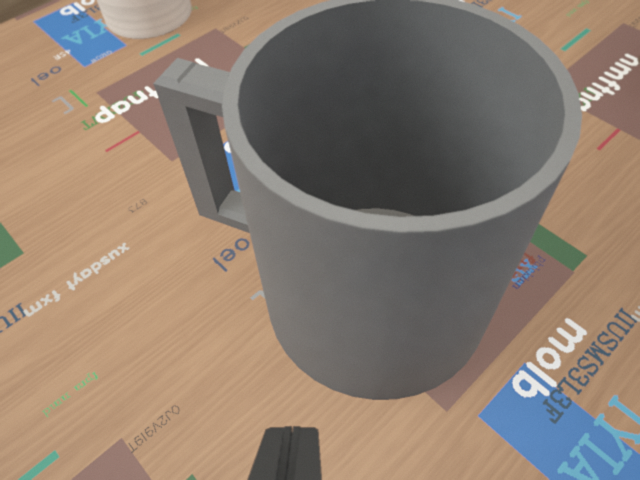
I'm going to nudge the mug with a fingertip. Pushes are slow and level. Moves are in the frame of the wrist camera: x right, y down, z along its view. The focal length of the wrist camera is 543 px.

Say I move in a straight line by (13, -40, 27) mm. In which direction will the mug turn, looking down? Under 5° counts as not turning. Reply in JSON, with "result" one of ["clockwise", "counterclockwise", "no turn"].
{"result": "no turn"}

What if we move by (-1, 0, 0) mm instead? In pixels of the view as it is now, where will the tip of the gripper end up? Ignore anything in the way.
(289, 436)

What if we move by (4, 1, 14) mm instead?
(310, 419)

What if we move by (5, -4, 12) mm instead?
(316, 399)
